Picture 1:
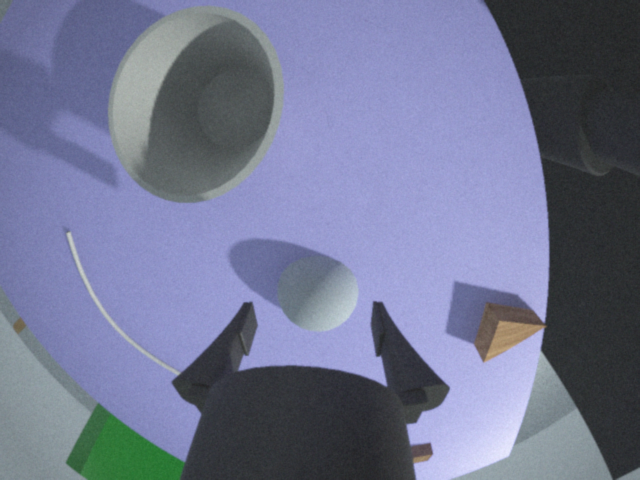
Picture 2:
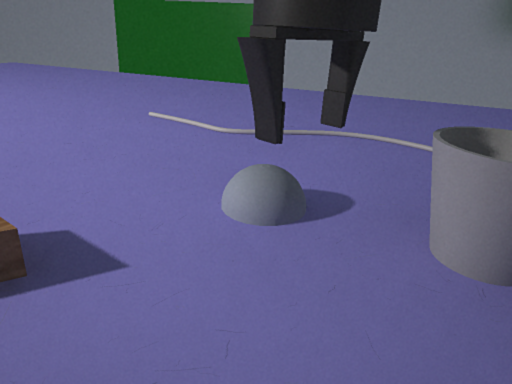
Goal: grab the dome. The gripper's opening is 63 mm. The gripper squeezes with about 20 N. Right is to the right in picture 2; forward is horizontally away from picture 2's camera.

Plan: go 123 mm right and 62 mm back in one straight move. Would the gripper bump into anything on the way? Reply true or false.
true
